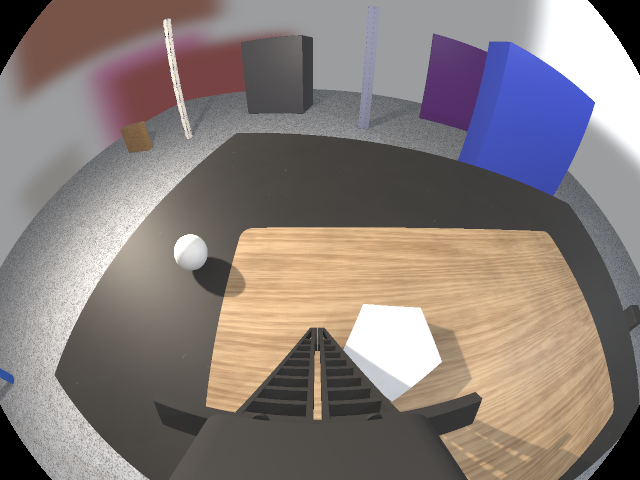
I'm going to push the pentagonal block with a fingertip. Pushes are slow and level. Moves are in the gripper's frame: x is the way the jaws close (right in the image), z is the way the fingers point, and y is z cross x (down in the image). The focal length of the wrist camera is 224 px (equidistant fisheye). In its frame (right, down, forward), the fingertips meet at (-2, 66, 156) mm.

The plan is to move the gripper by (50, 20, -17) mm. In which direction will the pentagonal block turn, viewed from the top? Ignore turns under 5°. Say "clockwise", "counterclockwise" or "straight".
counterclockwise
